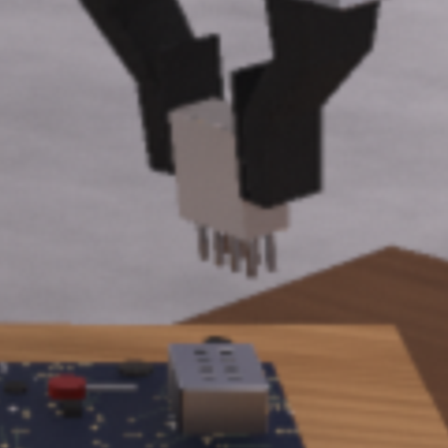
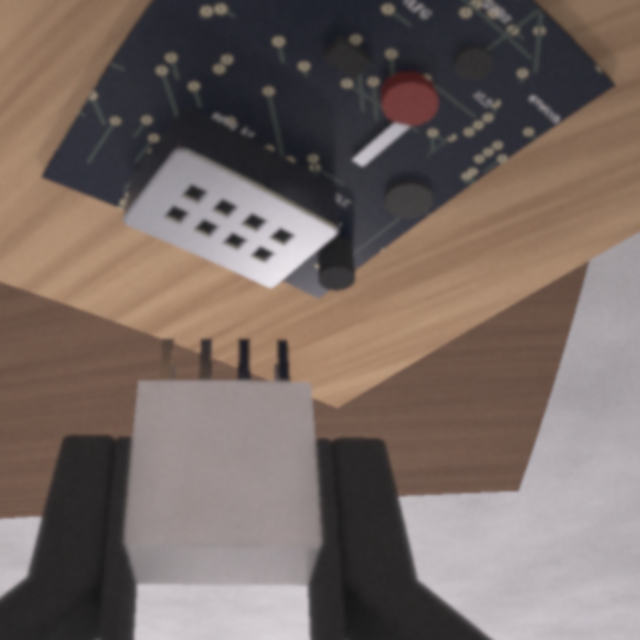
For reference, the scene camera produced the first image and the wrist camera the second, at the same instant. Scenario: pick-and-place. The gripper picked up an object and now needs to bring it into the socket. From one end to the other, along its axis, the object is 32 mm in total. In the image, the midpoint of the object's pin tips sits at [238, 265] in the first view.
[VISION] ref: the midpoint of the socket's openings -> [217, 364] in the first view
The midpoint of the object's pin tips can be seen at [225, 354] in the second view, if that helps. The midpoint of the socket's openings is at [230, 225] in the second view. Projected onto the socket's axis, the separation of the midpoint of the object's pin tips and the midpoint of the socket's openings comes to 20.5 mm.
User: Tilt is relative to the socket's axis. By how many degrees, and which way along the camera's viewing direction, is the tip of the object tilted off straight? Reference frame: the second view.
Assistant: 7° away from the camera
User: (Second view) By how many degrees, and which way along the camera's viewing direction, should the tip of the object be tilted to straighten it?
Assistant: 7° toward the camera
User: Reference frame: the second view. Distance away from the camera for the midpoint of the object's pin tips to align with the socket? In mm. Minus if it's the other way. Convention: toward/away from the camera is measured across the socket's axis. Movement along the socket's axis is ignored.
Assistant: -5
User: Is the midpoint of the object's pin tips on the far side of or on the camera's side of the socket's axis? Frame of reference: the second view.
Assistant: Far side
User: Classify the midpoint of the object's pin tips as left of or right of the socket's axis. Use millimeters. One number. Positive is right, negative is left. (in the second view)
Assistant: 0
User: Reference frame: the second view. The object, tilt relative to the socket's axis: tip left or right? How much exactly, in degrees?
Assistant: 2° left
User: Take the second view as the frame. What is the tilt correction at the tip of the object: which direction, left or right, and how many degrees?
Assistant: Right, 2°
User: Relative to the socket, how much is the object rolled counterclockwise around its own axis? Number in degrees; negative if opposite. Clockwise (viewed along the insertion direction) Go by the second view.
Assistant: 32
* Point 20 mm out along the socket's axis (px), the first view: [220, 271]
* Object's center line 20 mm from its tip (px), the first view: [230, 171]
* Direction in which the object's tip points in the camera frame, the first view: [0.01, 0.90, 0.43]
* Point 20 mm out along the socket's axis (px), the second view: [223, 331]
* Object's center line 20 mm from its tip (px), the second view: [223, 478]
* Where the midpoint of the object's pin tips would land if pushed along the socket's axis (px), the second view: [231, 246]
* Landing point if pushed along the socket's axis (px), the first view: [234, 360]
